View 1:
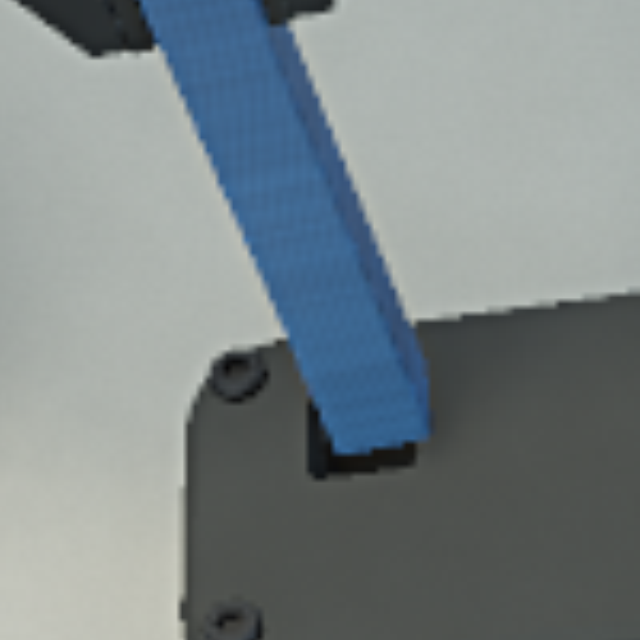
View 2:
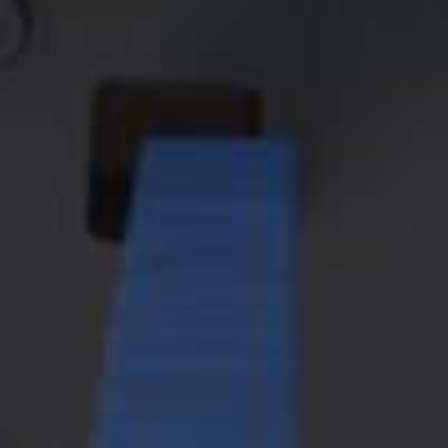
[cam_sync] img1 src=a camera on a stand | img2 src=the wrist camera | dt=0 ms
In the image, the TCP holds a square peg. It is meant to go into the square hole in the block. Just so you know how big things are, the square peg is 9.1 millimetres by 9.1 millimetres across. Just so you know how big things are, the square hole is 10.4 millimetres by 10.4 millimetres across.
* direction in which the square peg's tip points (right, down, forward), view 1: [0.24, 0.52, 0.82]
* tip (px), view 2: (218, 211)
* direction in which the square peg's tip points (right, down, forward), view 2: [0.03, -0.25, 0.97]
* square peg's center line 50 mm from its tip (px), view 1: (237, 64)
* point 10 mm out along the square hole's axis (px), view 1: (340, 362)

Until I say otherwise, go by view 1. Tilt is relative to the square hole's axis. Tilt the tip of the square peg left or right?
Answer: Left
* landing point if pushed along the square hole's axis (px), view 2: (216, 192)

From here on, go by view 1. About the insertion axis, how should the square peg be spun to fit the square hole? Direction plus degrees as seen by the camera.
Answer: CW 4°

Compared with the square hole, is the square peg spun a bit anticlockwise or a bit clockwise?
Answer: anticlockwise
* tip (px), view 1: (381, 407)

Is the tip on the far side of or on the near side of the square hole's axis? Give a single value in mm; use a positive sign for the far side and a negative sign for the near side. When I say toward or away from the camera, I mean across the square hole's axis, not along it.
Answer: -2.3

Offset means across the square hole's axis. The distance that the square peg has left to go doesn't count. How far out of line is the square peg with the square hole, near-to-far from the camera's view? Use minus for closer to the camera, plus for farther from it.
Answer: -2.3 mm
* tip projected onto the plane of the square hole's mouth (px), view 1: (391, 439)
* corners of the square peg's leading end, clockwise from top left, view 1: (330, 378), (425, 358), (433, 436), (336, 456)
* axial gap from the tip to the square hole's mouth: 4.9 mm
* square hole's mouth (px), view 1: (362, 430)

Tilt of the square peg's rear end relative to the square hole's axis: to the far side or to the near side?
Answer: near side

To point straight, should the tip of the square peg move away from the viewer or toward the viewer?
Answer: toward
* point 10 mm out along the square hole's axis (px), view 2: (174, 203)
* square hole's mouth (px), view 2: (173, 164)
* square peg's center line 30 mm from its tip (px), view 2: (204, 383)

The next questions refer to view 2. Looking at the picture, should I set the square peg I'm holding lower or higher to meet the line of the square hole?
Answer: higher

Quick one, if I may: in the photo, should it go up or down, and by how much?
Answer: Up, 1.8 mm
